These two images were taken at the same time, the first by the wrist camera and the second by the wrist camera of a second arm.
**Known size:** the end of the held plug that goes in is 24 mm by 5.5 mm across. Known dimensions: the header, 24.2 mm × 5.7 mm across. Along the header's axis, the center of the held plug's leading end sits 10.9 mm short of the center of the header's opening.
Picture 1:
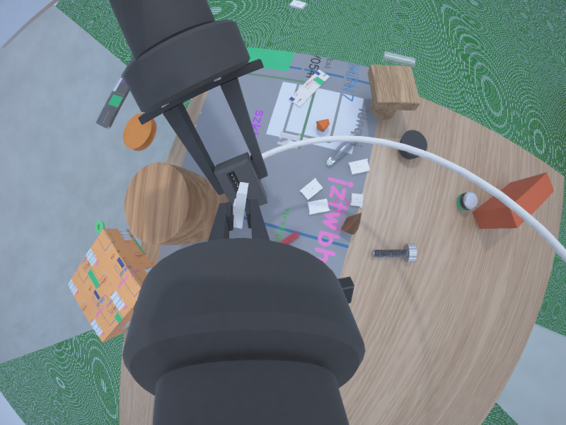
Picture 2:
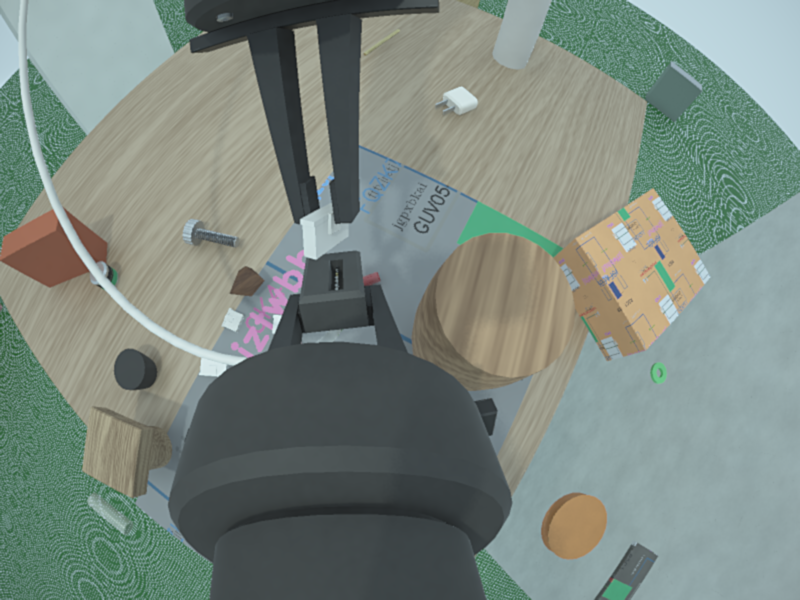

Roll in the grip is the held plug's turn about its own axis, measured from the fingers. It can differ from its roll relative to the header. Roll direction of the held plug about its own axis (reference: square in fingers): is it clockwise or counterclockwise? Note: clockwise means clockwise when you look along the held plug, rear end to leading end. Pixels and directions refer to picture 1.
clockwise

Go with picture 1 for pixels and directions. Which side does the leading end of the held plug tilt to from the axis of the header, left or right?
right

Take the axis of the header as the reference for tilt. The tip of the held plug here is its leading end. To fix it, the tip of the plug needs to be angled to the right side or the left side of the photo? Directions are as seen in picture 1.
It needs to be angled to the left side.

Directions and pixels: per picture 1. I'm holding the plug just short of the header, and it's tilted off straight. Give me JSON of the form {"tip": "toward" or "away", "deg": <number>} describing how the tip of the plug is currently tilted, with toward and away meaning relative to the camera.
{"tip": "toward", "deg": 3}

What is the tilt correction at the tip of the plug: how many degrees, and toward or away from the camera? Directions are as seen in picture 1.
3° away from the camera

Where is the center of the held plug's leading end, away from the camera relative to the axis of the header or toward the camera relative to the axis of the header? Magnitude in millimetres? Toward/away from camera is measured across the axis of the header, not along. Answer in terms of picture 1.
away, 2.4 mm

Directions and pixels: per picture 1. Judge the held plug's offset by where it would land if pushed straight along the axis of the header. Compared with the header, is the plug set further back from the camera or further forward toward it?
Further back

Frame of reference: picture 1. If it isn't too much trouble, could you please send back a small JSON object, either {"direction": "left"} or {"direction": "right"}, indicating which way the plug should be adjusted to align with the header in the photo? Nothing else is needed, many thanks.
{"direction": "left"}

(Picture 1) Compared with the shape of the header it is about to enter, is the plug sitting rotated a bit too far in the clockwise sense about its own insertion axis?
Yes

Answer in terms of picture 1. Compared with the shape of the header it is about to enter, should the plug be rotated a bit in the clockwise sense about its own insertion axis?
No
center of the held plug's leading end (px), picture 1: x=242, y=198
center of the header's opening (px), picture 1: x=237, y=187
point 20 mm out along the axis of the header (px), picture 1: x=236, y=201
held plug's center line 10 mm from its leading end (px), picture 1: x=240, y=206
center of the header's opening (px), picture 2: x=336, y=273
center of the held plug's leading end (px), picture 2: x=327, y=246
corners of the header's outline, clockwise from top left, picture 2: x=329, y=260, x=342, y=259, x=343, y=289, x=328, y=291
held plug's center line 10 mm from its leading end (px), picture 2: x=327, y=222
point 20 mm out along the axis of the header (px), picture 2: x=329, y=228
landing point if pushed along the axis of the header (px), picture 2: x=331, y=269
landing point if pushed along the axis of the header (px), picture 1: x=242, y=190

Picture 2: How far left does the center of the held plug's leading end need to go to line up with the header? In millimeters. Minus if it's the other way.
-1.8

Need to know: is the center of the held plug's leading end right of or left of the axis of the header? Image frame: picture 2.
left
